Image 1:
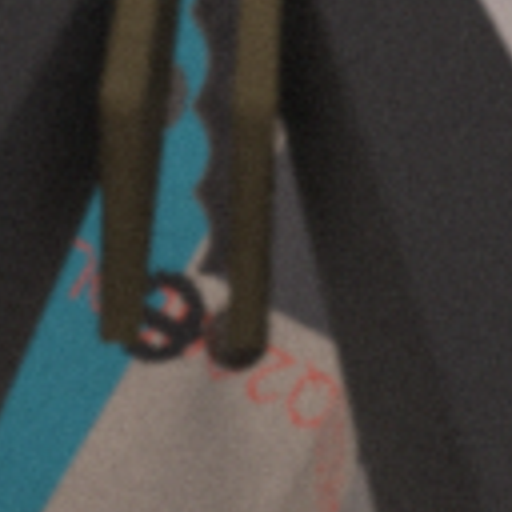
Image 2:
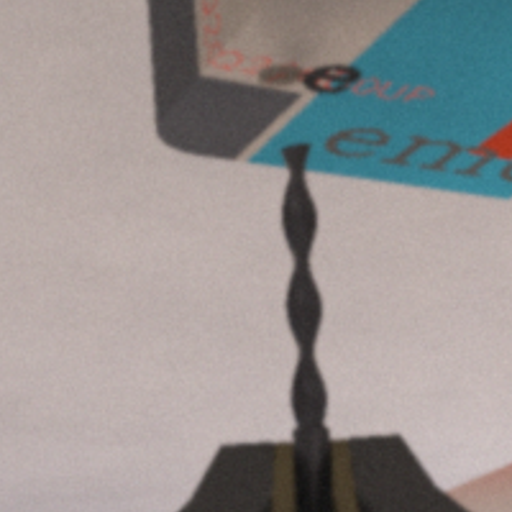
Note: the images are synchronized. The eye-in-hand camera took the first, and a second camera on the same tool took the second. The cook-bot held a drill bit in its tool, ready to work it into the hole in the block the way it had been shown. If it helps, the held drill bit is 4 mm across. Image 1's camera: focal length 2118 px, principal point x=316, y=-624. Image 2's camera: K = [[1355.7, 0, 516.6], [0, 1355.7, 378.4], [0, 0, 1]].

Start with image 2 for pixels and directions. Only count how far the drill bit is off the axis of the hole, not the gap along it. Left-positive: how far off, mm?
-0.9 mm
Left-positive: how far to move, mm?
0.9 mm
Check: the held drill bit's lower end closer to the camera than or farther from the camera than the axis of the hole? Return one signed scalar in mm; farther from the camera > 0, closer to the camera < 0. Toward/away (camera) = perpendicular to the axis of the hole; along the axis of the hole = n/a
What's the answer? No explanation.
+2.2
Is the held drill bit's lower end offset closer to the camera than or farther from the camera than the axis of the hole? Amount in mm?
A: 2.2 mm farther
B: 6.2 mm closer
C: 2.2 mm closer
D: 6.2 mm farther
A
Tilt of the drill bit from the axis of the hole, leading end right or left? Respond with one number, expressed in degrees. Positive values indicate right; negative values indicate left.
+2.0
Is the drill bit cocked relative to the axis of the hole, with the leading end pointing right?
yes
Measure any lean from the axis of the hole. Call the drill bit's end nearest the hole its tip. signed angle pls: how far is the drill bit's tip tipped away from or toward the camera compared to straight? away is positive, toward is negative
-6.0°
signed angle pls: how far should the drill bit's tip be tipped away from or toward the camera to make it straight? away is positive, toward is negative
+6.0°
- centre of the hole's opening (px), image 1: x=236, y=335
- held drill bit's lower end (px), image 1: x=221, y=258
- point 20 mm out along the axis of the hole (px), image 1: x=225, y=207
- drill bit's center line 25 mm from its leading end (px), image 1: x=220, y=45
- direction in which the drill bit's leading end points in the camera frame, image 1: [-0.03, 0.80, 0.60]
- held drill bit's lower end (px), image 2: x=295, y=147
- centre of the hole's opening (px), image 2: x=281, y=76
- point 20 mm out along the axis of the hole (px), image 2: x=296, y=245
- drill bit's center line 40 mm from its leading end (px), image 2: x=314, y=505
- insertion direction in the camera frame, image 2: [-0.12, -0.96, 0.24]
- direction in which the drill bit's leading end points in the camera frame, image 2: [-0.07, -0.99, 0.14]
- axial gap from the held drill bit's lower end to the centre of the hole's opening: 7.6 mm
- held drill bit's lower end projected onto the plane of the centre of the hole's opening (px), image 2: x=290, y=85
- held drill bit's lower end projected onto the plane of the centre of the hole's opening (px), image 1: x=225, y=305
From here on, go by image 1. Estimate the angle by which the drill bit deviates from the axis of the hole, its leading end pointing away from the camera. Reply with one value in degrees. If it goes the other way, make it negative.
-5.6
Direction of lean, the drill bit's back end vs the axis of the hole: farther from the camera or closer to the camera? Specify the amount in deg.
farther, 5.6°
